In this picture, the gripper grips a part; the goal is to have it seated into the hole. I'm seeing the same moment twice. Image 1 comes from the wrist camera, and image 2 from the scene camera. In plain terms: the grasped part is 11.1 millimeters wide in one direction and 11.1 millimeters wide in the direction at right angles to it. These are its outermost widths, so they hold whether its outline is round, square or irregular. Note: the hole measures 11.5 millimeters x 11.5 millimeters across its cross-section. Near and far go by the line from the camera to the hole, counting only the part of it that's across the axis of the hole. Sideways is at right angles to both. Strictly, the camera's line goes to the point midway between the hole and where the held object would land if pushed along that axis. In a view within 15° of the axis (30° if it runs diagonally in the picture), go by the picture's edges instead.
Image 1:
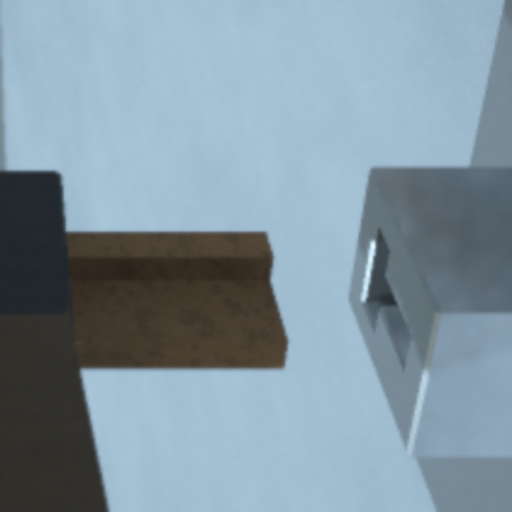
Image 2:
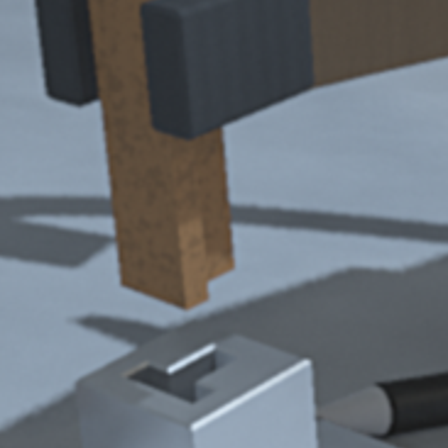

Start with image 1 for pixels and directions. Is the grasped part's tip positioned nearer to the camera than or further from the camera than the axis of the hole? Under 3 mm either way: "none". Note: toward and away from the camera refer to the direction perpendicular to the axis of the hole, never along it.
none
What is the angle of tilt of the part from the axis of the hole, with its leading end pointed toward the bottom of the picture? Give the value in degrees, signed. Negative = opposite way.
0
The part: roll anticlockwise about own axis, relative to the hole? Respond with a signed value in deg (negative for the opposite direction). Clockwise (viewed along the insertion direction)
-1
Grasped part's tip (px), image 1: (273, 310)
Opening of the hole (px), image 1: (386, 304)
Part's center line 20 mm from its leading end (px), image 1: (88, 310)
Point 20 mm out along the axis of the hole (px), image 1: (201, 304)
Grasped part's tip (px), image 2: (188, 281)
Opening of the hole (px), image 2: (192, 369)
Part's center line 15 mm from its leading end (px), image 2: (177, 162)
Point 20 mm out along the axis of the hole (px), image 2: (178, 216)
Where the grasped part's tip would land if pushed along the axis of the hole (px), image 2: (197, 372)
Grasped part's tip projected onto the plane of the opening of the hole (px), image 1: (384, 310)
